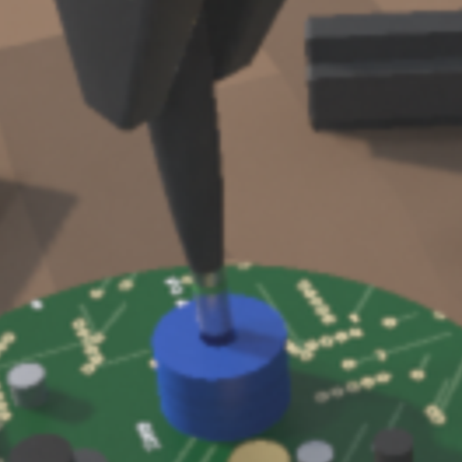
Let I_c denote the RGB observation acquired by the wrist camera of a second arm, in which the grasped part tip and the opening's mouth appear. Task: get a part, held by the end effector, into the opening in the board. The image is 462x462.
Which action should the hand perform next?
Tilt the part's rear end 2.7 degrees to the right and 2.8 degrees toward the viewer, pivoting on its bottom. Then guide it straight in.
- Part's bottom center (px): [216, 325]
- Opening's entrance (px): [219, 335]
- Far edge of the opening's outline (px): [217, 323]
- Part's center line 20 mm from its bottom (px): [191, 173]
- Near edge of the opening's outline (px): [220, 347]
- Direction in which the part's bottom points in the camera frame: [0.13, 0.79, 0.60]
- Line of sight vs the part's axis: 54.9 degrees
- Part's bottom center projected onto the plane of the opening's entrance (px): [217, 334]
